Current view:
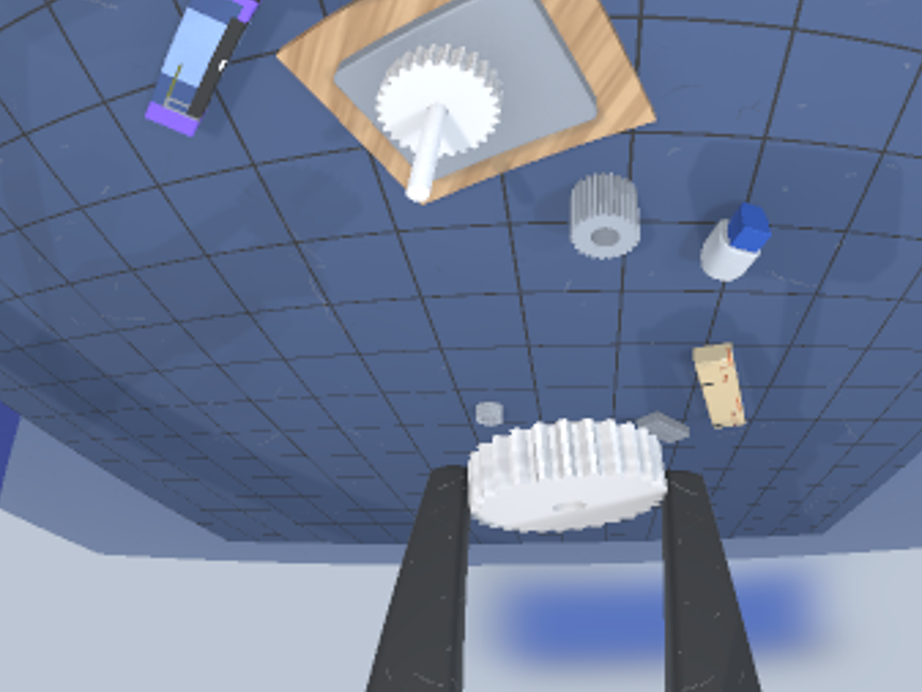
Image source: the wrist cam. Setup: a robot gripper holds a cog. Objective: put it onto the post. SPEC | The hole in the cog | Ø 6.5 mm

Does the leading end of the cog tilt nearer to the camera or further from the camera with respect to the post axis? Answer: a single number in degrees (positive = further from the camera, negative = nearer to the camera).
-1
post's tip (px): (418, 193)
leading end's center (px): (564, 458)
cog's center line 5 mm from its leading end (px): (566, 482)
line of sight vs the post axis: 45 degrees
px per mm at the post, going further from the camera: 2.7
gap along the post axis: 74.9 mm
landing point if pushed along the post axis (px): (566, 184)
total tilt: 6 degrees
